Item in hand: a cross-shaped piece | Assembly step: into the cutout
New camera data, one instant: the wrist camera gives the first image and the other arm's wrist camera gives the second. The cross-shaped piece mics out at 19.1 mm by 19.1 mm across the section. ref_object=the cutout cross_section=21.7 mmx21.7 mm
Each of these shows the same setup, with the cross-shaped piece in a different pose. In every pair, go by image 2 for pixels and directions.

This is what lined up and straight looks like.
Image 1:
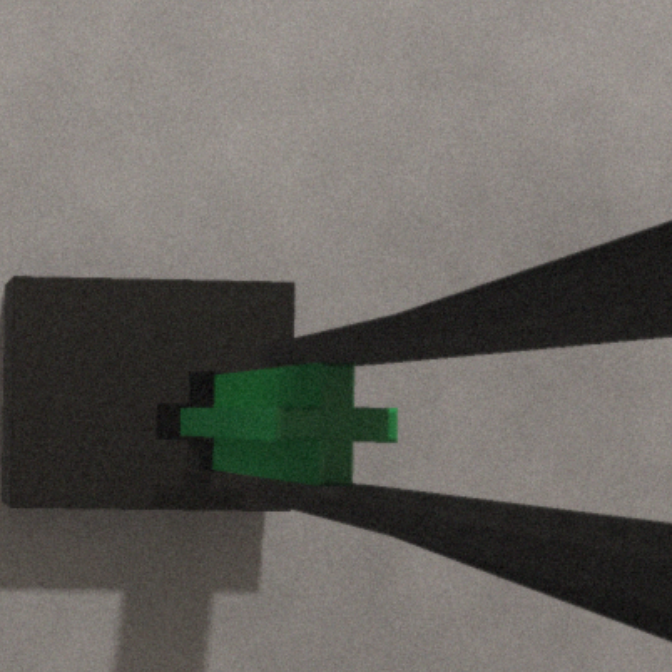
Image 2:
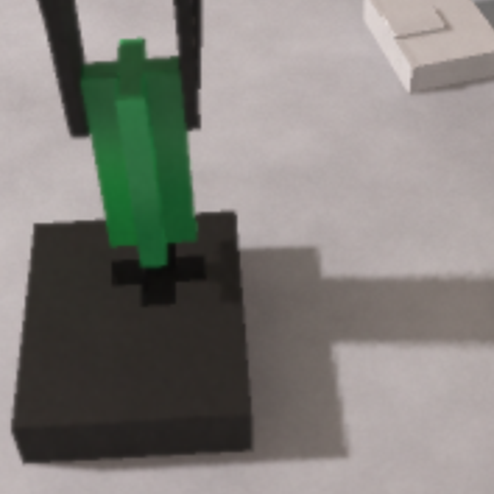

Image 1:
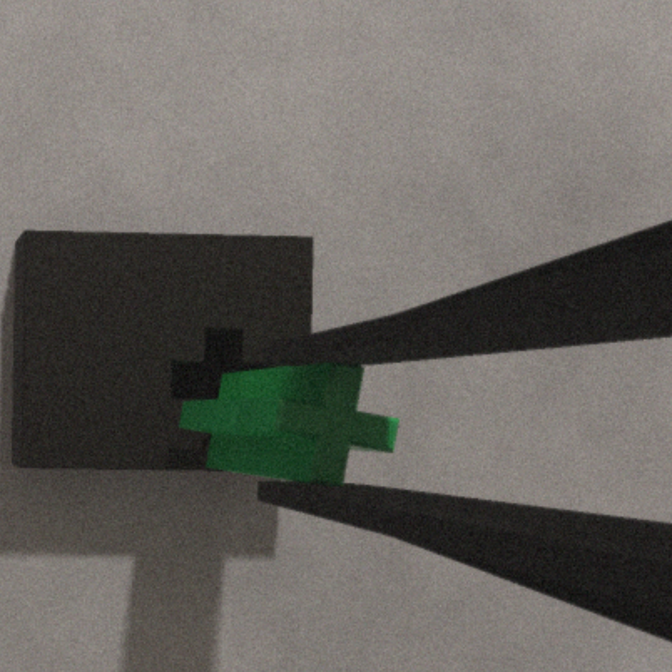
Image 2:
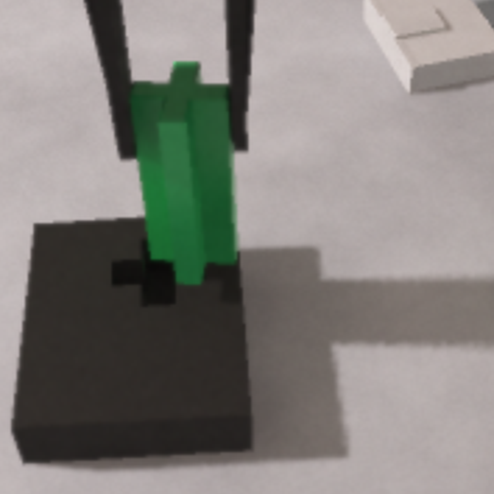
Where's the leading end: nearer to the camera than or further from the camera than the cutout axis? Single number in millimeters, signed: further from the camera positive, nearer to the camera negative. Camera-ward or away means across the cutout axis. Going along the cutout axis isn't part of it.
-2.0

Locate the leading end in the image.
(195, 255)

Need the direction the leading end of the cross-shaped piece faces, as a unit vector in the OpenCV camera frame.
[0.07, 0.65, 0.75]

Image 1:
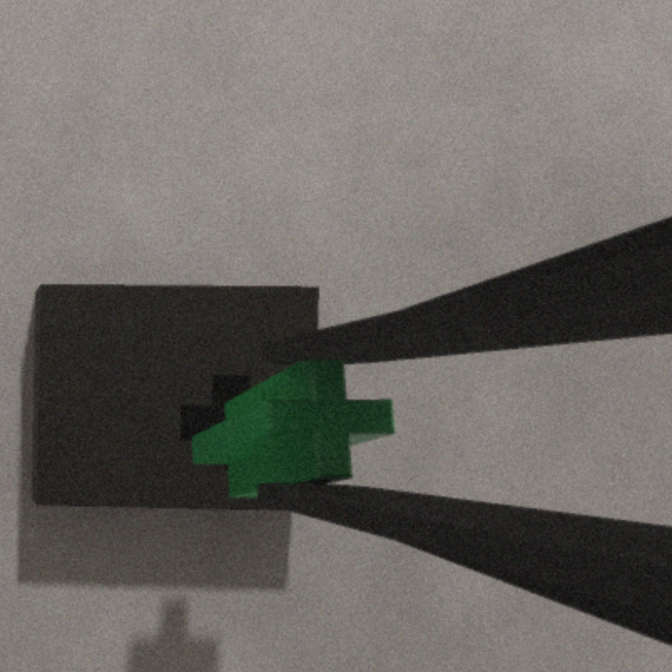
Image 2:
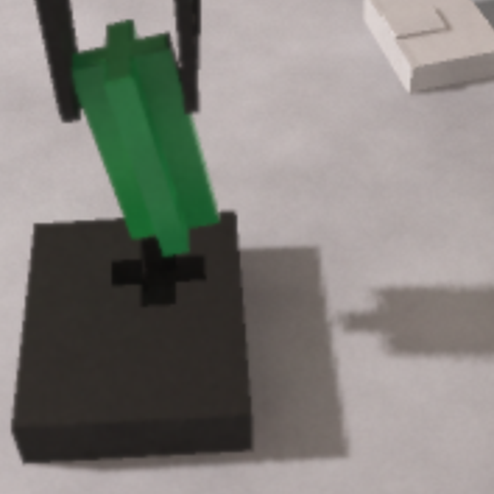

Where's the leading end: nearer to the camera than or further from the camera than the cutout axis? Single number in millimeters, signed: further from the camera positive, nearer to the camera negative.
-3.8

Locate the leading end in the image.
(175, 224)

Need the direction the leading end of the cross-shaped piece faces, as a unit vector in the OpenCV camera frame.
[0.22, 0.63, 0.74]

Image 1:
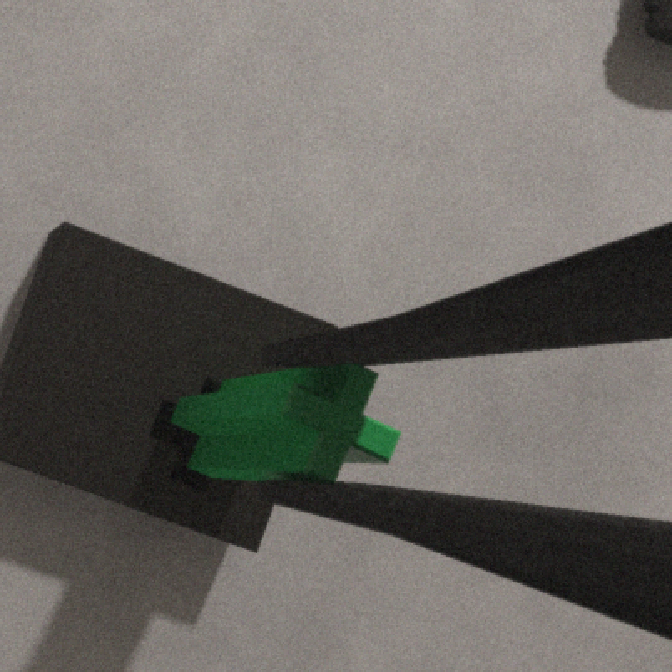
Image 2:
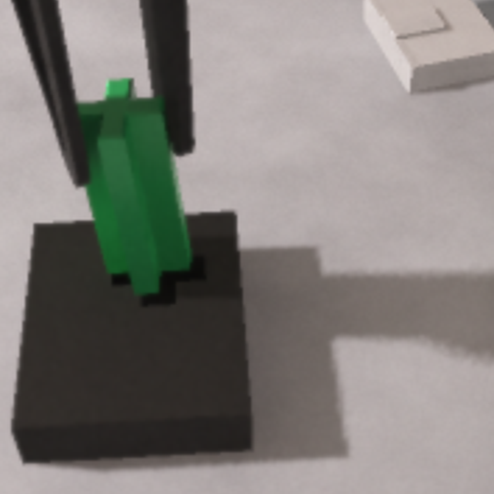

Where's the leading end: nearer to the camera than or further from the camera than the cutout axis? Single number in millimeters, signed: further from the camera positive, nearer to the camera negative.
1.5

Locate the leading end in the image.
(149, 264)

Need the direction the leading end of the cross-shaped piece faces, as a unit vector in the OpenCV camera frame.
[0.12, 0.65, 0.75]
